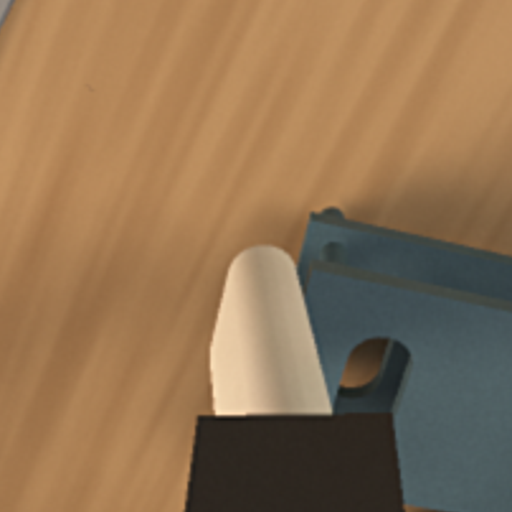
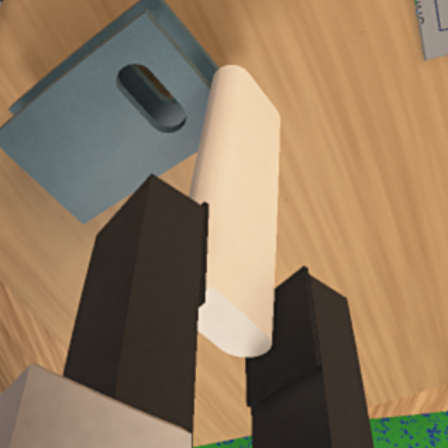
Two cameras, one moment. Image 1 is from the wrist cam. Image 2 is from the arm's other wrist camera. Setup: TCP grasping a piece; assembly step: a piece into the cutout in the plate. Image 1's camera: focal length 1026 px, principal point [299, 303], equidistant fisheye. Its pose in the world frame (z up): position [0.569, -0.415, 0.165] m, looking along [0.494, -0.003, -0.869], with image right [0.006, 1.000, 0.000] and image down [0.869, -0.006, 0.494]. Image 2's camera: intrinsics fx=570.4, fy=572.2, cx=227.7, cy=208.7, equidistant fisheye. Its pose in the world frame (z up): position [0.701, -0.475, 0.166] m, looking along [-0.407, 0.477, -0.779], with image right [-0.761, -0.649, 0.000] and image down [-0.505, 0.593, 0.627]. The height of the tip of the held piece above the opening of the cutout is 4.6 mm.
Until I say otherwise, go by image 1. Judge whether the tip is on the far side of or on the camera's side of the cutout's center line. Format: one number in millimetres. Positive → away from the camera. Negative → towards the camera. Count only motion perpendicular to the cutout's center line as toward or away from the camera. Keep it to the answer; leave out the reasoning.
-20
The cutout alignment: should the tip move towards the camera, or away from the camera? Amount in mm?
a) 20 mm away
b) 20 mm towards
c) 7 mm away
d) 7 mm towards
a
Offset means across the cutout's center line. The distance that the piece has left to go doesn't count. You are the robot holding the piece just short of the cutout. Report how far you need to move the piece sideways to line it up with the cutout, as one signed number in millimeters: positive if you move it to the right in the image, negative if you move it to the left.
+19 mm
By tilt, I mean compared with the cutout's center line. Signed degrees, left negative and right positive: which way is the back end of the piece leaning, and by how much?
+7°
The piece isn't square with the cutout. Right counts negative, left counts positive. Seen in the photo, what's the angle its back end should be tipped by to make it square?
7°
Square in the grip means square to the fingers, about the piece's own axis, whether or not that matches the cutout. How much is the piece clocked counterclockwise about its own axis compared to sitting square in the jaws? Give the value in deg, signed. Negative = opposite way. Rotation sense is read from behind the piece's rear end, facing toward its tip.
-15
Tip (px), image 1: [252, 315]
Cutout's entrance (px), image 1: [368, 399]
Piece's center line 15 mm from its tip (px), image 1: [261, 369]
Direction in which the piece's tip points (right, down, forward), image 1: [-0.12, -0.50, 0.86]
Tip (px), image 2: [247, 100]
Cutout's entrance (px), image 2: [151, 99]
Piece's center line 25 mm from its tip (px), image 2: [240, 157]
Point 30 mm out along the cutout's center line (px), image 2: [137, 158]
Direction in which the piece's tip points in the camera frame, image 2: [0.09, -0.69, 0.72]
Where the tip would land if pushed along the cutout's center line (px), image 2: [246, 92]
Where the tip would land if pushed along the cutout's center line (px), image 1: [253, 301]
